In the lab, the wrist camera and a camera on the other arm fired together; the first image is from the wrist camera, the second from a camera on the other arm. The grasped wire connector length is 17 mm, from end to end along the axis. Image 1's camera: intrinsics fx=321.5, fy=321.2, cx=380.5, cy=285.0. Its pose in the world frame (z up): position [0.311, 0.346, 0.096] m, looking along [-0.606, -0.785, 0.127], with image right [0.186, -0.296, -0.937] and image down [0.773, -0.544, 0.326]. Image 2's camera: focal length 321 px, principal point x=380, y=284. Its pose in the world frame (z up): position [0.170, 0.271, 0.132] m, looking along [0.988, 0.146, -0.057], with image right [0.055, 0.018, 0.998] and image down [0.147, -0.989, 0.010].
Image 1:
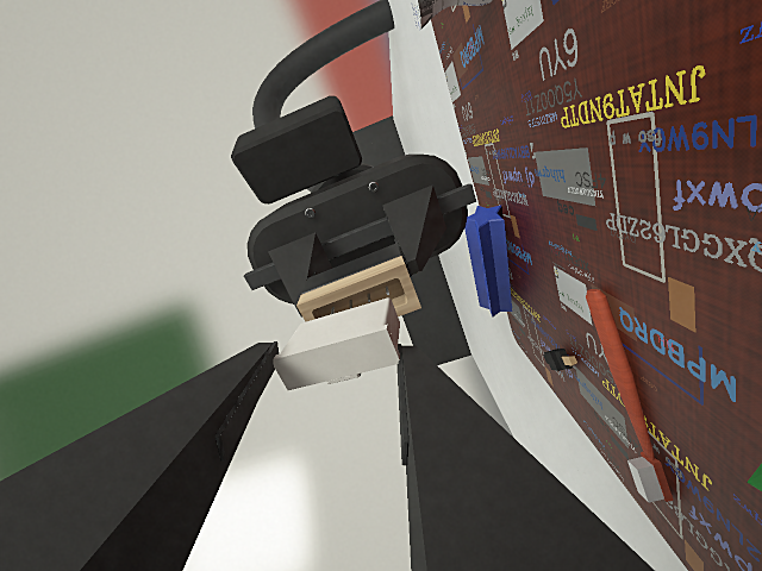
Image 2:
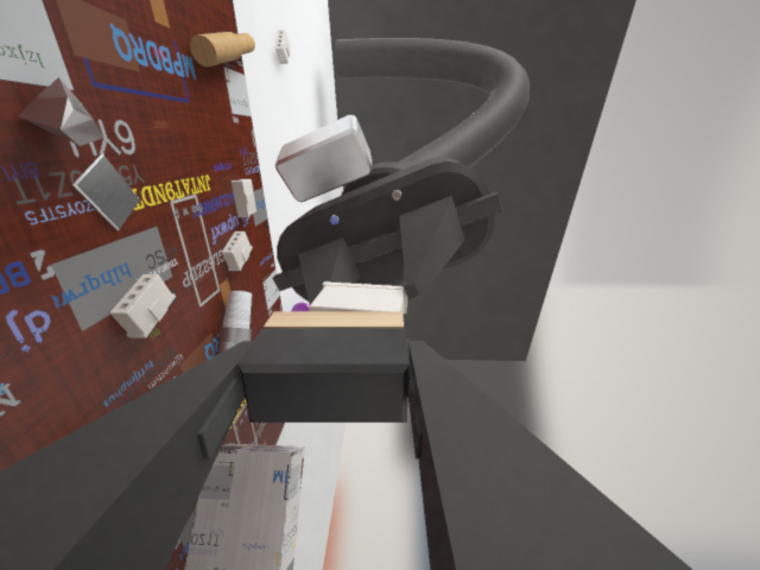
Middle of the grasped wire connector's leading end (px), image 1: x=349, y=323
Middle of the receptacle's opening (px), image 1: x=360, y=306
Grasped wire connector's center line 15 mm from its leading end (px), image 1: x=336, y=356
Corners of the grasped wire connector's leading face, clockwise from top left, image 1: x=299, y=323, x=390, y=296, x=401, y=324, x=312, y=348
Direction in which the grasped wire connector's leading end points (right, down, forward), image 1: [0.11, -0.39, 0.91]
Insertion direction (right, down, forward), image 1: [-0.07, -0.37, 0.93]
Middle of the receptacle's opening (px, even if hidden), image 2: x=339, y=336
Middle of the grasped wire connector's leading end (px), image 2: x=353, y=321
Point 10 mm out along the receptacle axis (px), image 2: x=343, y=319
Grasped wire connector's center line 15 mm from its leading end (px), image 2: x=364, y=299
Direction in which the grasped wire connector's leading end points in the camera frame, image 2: [-0.17, 0.41, -0.90]
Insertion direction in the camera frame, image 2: [0.00, 0.37, -0.93]
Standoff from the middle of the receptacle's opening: 8 mm
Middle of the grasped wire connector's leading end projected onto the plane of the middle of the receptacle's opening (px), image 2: x=351, y=336
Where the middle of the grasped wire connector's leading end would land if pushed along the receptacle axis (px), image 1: x=349, y=310
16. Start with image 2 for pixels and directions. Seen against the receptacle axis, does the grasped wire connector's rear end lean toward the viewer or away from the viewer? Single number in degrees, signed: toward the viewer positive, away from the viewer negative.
5
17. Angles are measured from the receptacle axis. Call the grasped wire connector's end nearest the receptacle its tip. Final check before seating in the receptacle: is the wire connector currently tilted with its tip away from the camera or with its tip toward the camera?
It is tilted with its tip 5° away from the camera.
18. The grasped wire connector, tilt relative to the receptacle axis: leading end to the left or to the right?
Left
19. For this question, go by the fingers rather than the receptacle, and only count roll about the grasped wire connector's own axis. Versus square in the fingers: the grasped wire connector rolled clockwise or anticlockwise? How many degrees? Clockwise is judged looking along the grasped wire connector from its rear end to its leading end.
Anticlockwise, 21°
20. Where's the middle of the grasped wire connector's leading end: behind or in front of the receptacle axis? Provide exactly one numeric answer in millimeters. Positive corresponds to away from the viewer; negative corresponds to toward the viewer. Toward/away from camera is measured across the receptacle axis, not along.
-1
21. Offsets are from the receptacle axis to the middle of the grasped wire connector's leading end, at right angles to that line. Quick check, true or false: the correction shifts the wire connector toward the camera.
False
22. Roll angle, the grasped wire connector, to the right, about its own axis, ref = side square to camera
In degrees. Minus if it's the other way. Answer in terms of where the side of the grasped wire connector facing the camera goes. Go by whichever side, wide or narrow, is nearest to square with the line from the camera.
-24
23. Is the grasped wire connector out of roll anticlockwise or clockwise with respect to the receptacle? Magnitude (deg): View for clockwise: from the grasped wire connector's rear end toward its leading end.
Clockwise, 1°
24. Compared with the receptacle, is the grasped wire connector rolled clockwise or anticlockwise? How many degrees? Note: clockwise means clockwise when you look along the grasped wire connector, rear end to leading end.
Clockwise, 1°
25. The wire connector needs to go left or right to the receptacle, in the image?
Left
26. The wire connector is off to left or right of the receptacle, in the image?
Right
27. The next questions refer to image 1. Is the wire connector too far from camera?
Yes
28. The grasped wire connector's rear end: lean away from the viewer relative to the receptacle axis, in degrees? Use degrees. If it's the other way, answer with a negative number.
2
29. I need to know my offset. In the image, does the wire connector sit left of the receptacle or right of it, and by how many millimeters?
Left of it, 3 mm
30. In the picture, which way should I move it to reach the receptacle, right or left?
right
